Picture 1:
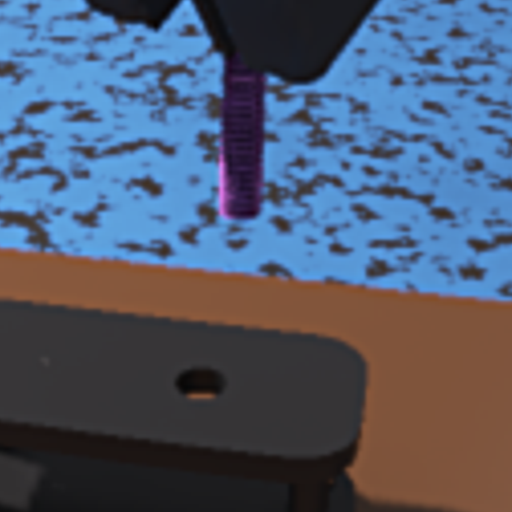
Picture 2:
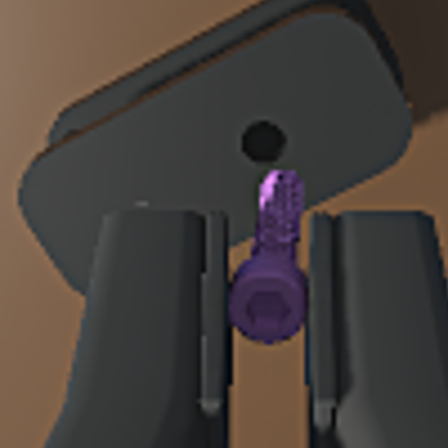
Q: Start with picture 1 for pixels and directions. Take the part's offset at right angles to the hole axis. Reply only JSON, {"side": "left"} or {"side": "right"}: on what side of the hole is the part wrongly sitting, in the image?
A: {"side": "right"}
